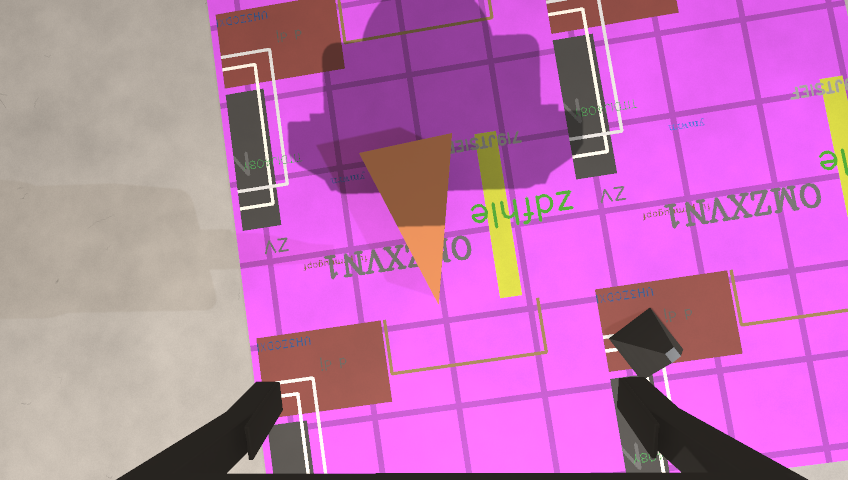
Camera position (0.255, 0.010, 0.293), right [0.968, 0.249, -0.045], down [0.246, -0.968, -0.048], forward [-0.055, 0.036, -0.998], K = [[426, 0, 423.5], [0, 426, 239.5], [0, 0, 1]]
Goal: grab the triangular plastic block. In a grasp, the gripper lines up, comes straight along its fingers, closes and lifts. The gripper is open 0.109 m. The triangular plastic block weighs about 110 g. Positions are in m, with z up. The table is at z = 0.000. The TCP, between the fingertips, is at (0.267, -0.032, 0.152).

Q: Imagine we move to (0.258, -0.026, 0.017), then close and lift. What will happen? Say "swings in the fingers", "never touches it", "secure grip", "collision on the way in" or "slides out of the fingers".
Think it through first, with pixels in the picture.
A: Open fingertips: (349, 318) and (519, 314)
Their height above the table: 0.017 m
Way in: clear.
Between the pads: nothing. They close 0.005 m to the side of it.
Answer: never touches it

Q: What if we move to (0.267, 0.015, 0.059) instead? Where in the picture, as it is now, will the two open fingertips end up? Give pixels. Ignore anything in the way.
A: (367, 259) and (567, 255)

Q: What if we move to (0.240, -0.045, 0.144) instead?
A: (209, 404) and (522, 401)

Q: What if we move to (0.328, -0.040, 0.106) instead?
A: (453, 417) and (714, 415)
